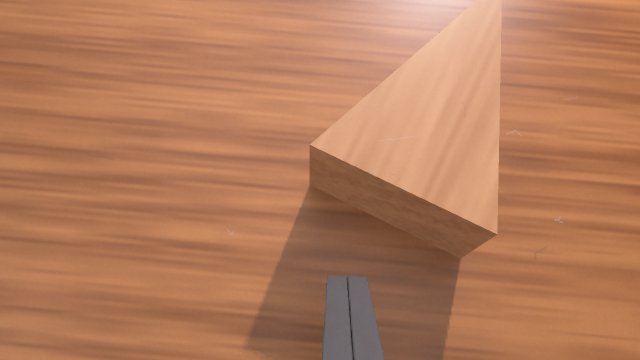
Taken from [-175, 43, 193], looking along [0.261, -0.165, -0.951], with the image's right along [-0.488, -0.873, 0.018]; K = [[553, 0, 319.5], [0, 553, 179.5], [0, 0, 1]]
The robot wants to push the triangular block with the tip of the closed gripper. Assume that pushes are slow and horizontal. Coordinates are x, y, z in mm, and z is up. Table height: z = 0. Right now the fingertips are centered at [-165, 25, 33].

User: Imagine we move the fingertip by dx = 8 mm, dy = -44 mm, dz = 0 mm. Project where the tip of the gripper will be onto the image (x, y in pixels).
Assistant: [459, 198]

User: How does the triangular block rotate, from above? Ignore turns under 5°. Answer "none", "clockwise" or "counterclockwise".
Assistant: counterclockwise

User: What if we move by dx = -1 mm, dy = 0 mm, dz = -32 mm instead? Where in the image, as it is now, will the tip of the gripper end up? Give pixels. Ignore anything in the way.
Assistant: [341, 306]

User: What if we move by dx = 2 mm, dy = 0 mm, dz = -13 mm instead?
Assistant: [340, 293]

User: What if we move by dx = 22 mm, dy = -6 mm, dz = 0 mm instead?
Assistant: [325, 220]

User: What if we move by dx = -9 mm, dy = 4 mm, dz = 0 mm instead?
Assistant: [351, 331]
